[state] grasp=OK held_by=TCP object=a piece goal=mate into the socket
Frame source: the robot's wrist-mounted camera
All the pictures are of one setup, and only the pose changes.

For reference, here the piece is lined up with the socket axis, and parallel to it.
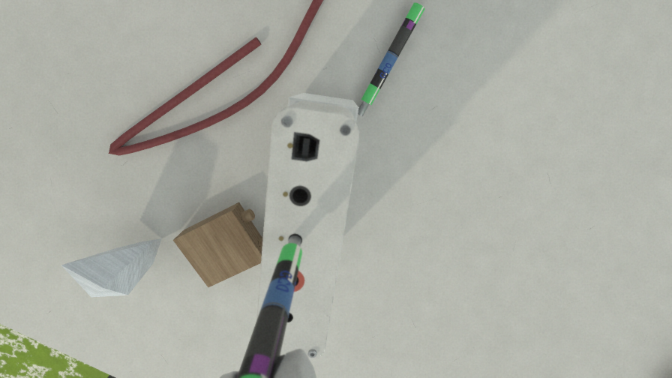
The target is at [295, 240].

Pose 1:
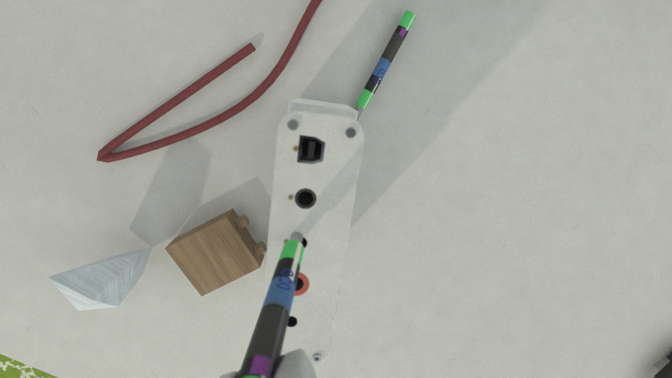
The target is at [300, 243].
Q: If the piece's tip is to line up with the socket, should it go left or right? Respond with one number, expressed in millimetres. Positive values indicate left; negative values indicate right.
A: -2
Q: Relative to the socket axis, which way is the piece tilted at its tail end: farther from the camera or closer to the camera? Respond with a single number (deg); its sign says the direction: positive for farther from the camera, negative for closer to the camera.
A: 3

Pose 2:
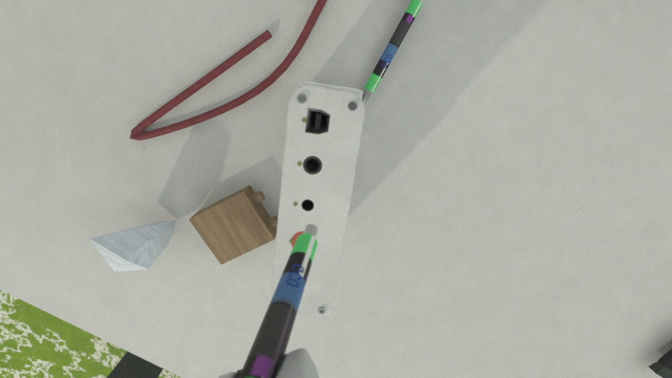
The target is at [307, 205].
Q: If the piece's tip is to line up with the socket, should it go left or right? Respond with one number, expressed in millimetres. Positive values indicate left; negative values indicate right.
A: 4
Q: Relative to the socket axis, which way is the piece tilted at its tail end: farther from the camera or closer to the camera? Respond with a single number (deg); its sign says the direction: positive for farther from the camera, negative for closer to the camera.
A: 6

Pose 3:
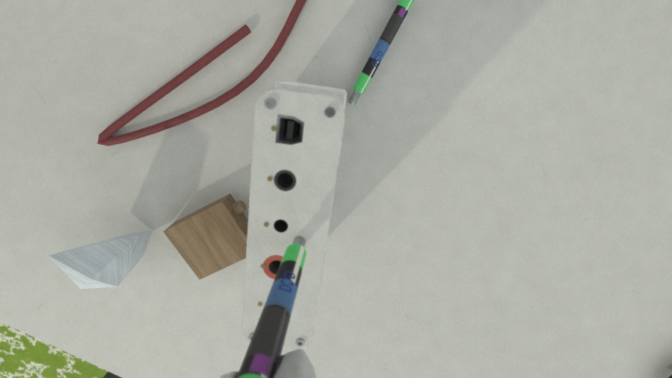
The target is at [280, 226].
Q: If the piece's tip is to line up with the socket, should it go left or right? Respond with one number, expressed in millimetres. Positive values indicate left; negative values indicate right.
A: 9
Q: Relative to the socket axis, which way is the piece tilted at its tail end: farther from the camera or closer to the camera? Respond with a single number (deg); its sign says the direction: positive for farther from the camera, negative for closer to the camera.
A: 0

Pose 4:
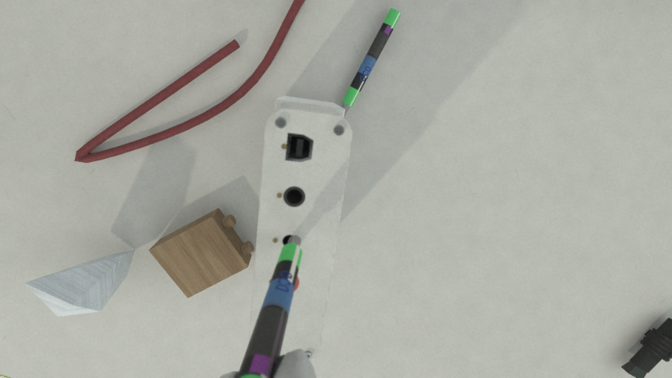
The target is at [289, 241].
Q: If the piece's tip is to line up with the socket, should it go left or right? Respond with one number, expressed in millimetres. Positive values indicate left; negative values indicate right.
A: 2
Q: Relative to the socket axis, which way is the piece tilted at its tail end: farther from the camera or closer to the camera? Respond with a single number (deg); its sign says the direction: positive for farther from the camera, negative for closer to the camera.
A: 2
